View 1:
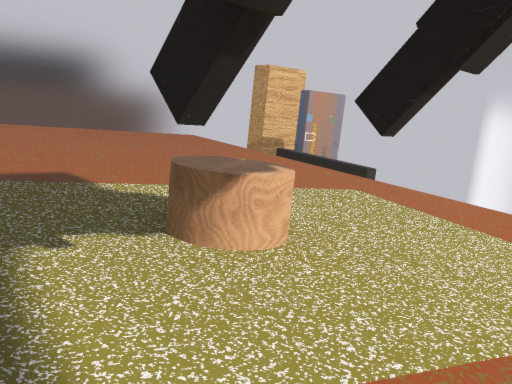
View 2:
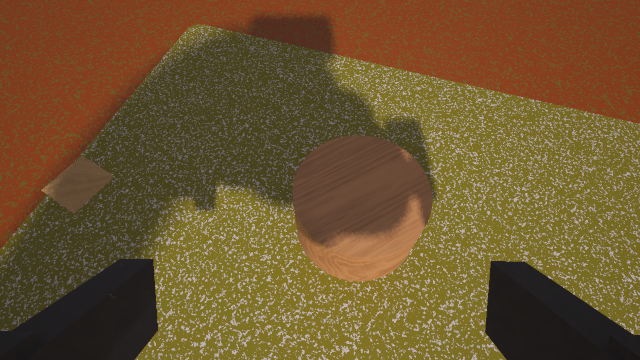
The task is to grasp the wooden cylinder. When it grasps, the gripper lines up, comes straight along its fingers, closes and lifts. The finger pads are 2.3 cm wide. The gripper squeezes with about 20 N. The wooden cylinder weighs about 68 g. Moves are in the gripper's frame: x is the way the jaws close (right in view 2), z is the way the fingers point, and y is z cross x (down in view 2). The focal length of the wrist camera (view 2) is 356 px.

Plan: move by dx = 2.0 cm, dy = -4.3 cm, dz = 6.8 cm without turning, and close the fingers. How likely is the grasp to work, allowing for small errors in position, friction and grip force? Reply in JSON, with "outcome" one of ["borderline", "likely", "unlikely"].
{"outcome": "borderline"}
